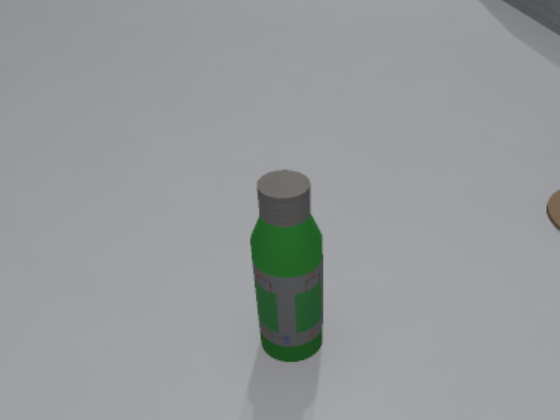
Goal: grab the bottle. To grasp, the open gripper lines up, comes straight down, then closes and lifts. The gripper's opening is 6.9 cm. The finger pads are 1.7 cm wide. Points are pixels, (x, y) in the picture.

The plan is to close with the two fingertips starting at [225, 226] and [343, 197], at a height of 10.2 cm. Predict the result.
It's held firmly, and lifts cleanly.
